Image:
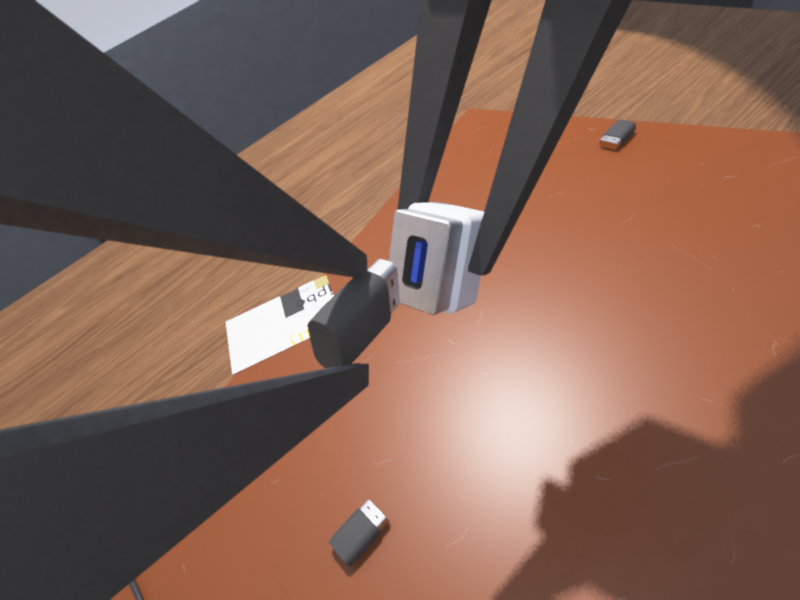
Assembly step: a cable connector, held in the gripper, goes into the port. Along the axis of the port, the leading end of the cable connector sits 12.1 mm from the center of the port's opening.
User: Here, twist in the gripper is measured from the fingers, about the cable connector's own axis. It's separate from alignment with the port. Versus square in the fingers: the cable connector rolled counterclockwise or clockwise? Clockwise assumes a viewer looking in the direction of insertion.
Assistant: clockwise
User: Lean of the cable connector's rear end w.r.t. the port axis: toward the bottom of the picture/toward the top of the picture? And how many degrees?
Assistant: down, 23°
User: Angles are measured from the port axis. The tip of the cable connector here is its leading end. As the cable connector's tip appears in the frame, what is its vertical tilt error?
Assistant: Tip tilted up
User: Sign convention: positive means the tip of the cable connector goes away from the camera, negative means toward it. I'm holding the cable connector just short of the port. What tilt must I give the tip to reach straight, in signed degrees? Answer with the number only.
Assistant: 7
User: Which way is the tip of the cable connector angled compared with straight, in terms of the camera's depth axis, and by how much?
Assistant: Toward the camera, 7°
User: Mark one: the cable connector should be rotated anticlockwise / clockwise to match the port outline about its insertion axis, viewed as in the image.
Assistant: anticlockwise
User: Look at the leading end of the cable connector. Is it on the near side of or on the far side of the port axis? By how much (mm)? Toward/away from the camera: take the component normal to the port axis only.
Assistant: far side, 1.3 mm
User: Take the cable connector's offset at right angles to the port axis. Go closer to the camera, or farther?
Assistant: Closer.
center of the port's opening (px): [414, 262]
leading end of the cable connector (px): [388, 282]
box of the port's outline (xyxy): [402, 235, 427, 289]
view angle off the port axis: 35°
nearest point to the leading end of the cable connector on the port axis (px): [389, 268]
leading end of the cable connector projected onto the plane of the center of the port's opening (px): [414, 276]
